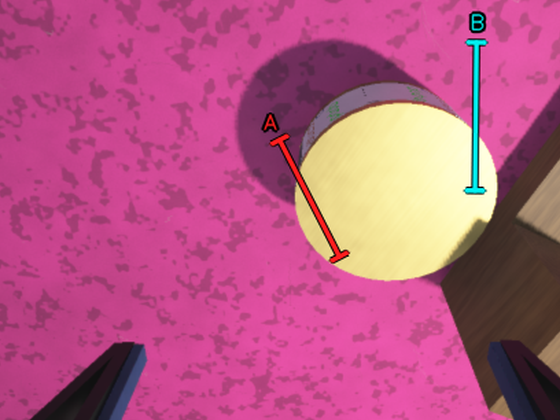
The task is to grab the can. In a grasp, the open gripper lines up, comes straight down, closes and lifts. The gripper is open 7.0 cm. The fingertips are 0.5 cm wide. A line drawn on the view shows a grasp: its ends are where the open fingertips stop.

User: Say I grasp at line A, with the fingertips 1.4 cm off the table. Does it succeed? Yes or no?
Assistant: No
